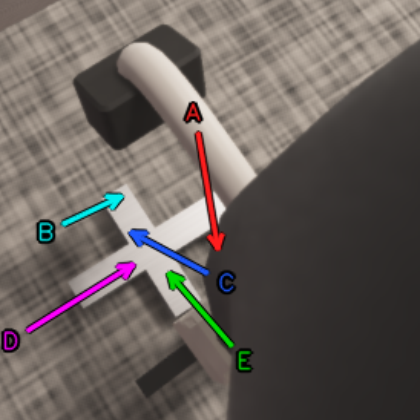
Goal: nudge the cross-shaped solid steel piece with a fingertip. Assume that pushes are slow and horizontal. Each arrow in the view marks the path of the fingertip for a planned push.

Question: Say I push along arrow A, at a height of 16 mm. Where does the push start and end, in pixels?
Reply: From (198, 133) to (217, 248)

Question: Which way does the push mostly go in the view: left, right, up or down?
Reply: down

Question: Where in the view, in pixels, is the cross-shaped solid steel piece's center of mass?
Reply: (149, 251)

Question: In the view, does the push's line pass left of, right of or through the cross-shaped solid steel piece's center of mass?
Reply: Right of it

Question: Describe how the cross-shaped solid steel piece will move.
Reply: It slides, and turns clockwise by about 35° (seen from above).
